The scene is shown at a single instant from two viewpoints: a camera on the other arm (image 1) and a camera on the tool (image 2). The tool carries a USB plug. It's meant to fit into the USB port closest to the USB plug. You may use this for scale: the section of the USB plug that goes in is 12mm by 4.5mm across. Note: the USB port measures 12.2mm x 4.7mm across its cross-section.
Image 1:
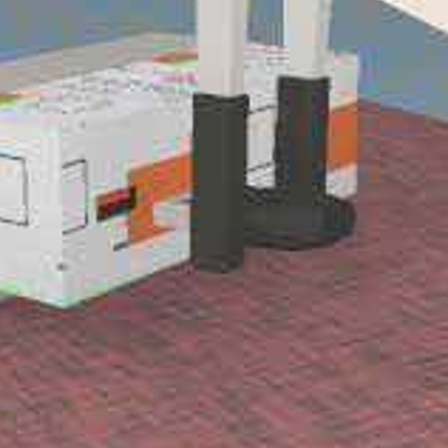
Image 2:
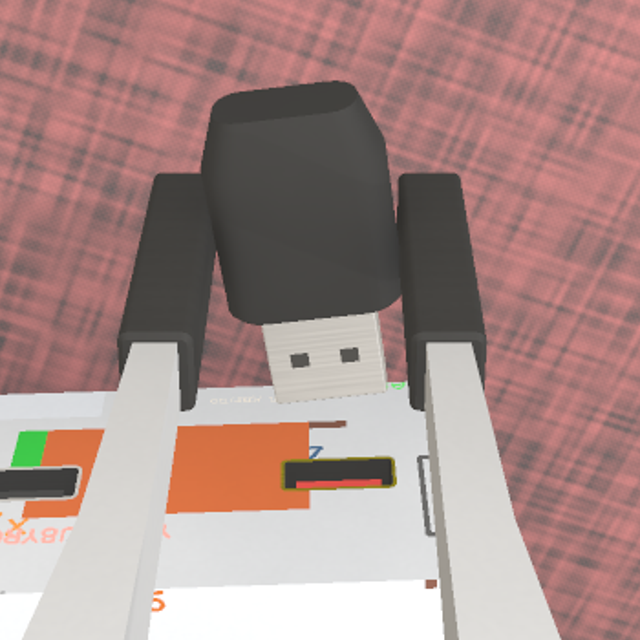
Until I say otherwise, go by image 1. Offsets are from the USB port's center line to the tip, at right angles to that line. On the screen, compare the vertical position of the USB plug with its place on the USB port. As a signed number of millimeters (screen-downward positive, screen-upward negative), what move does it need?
+1.1 mm
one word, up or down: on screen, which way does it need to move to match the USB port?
down
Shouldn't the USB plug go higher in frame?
No
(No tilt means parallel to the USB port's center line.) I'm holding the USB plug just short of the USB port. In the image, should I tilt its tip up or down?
Up
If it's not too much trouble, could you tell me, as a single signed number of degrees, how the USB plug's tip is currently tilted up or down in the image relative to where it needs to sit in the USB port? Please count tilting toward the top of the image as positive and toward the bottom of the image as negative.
-5°
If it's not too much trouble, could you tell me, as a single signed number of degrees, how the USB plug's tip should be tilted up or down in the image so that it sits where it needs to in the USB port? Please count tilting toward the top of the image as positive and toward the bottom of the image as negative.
+5°
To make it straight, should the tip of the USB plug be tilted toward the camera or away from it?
The tip should be tilted 5° away from the camera.
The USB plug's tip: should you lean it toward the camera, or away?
away
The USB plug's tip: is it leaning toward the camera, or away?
toward
